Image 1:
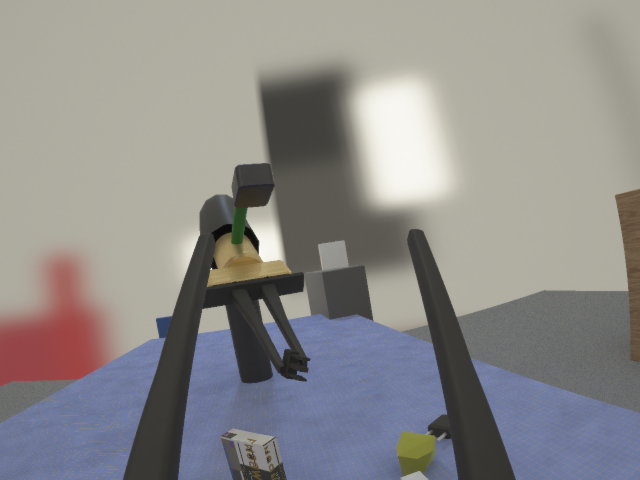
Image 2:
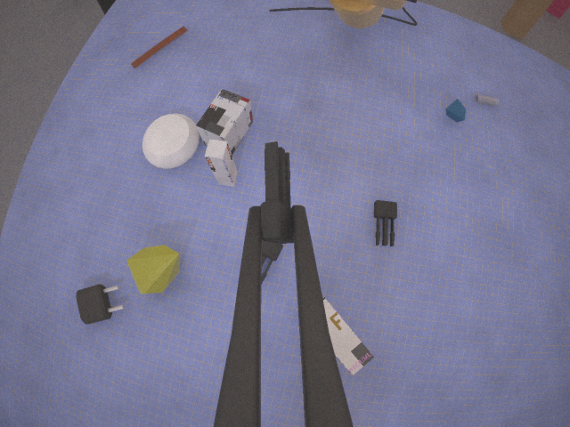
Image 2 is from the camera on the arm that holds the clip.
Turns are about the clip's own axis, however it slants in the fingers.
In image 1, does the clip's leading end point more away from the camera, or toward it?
toward

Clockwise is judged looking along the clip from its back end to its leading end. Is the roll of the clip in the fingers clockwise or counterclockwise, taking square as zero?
counterclockwise

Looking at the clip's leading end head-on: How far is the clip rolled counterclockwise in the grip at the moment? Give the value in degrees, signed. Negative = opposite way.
-22

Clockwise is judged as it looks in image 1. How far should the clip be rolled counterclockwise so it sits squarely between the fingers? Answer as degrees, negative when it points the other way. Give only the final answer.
+22
